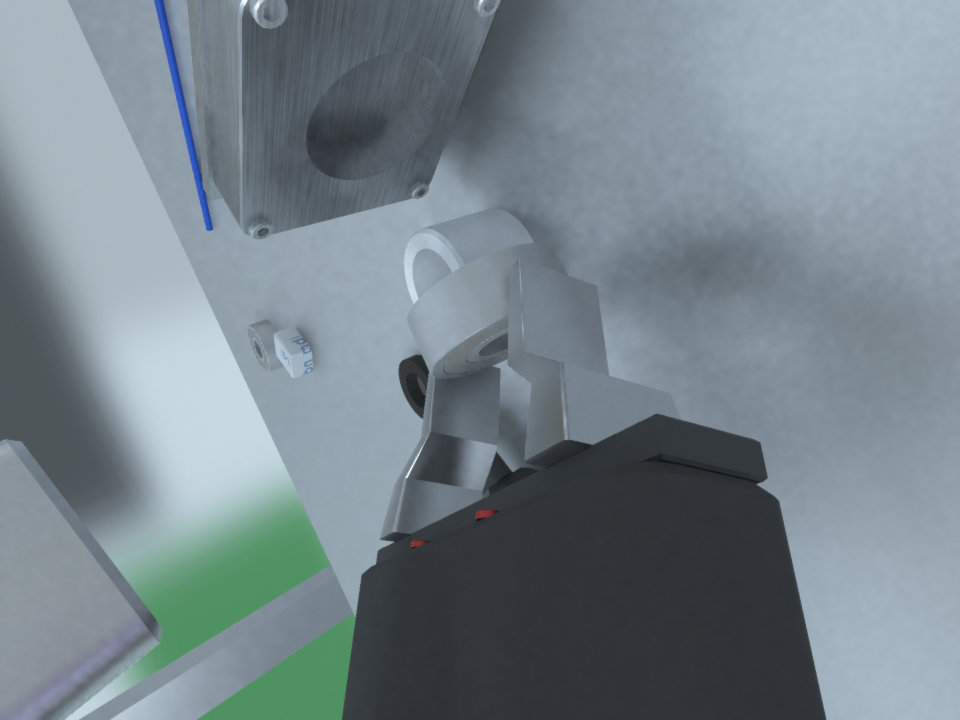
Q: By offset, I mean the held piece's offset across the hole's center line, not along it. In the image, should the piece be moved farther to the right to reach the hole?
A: Yes
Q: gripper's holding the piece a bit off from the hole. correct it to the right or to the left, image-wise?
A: to the right
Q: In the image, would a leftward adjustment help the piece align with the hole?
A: No
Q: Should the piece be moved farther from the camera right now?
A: No
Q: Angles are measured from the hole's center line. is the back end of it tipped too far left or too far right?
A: left
